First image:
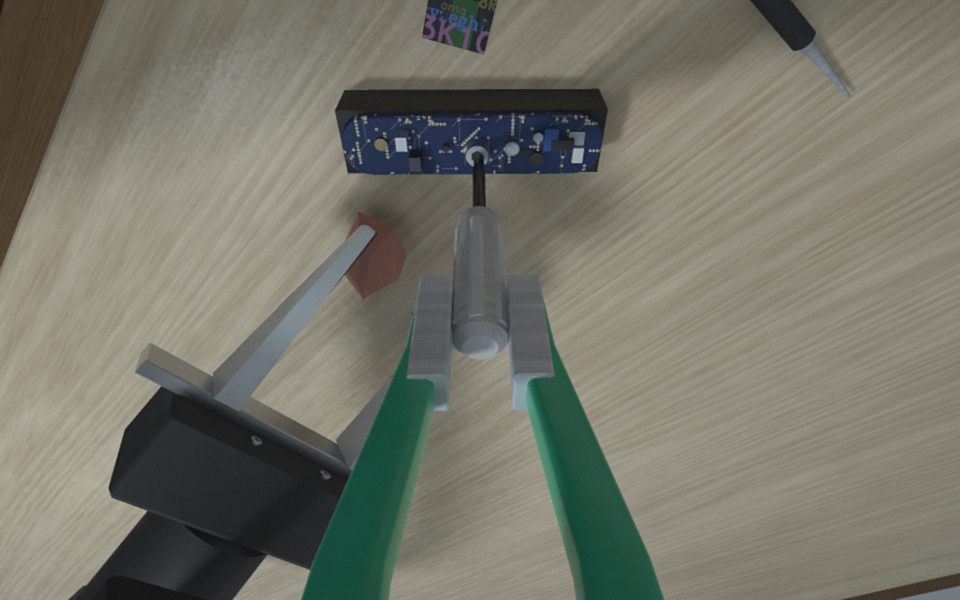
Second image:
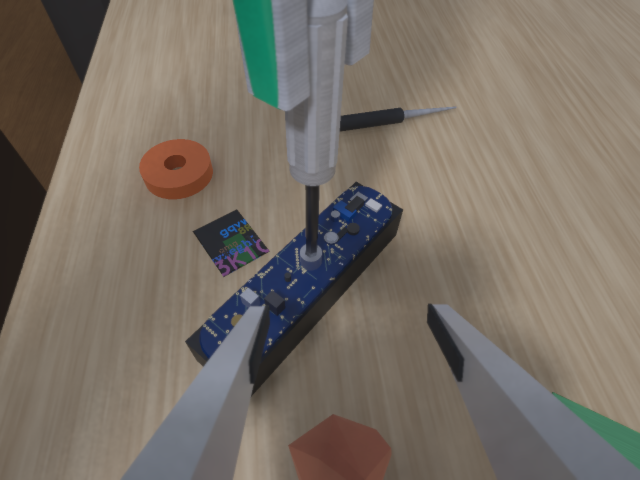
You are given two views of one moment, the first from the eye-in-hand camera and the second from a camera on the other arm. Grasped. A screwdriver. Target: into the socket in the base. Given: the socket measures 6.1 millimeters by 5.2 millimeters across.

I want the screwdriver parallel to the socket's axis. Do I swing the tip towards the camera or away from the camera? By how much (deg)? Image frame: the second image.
0°
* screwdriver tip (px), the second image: [311, 249]
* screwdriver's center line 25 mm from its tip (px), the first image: [479, 187]
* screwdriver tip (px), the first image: [478, 158]
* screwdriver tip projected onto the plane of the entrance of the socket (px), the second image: [311, 251]
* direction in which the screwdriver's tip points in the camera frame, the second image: [-0.03, 0.58, 0.81]

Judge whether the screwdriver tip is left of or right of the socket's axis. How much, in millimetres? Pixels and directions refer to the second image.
0 mm
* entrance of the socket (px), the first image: [477, 156]
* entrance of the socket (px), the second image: [311, 252]
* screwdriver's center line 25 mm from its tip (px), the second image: [312, 215]
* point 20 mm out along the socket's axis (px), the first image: [477, 179]

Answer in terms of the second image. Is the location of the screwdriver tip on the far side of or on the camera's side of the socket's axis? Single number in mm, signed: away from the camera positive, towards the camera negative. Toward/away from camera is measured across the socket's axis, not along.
1
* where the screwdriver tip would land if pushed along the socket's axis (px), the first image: [478, 156]
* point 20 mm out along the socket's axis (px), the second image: [311, 226]

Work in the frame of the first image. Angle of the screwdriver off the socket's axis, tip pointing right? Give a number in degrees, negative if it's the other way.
0
